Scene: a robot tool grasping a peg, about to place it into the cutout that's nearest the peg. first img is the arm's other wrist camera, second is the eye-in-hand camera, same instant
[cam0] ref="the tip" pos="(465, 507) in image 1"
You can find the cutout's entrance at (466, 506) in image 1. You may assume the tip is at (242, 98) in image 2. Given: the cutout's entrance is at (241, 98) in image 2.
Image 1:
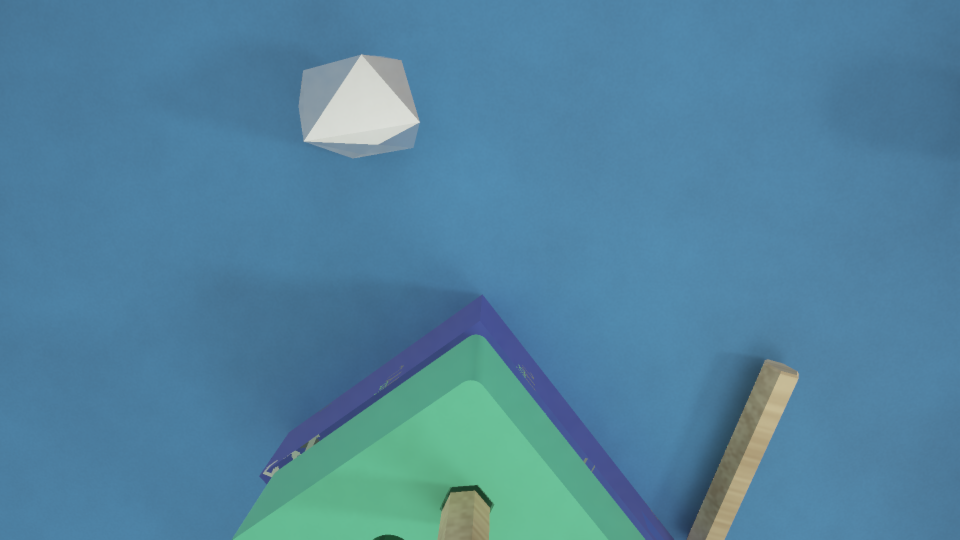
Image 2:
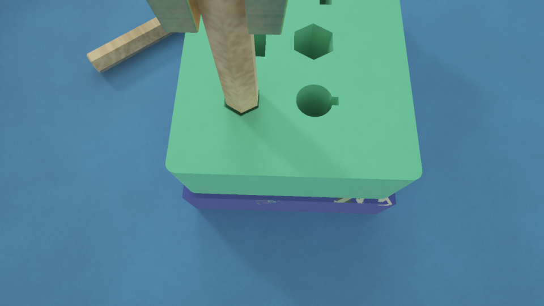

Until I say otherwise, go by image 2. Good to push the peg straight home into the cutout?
Yes. It's lined up and straight, so slide it straight in.
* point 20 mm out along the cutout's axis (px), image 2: (234, 57)
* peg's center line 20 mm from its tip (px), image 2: (235, 56)
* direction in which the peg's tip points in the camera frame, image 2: [0.00, 0.34, 0.94]
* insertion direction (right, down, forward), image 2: [0.00, 0.34, 0.94]
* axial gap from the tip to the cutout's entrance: 0.2 mm
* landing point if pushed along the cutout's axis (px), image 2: (242, 98)
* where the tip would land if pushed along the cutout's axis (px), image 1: (465, 507)
